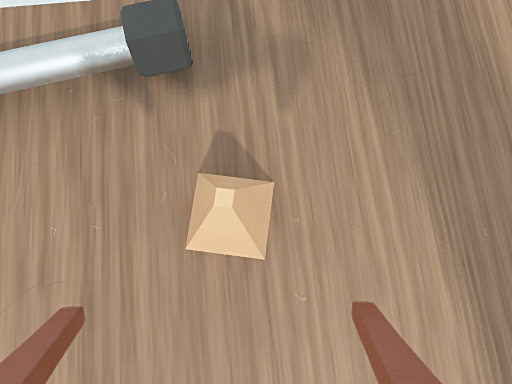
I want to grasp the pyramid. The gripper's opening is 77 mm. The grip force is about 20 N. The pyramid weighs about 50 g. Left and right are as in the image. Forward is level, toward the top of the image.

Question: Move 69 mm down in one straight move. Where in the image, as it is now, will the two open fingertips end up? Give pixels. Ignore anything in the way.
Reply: (149, 299) and (313, 296)

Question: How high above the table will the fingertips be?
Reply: 56 mm

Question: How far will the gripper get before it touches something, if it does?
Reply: All the way

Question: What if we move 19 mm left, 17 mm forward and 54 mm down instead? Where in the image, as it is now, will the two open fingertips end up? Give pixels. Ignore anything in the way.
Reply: (99, 261) and (275, 259)

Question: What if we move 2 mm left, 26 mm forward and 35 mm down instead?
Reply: (125, 234) and (320, 231)
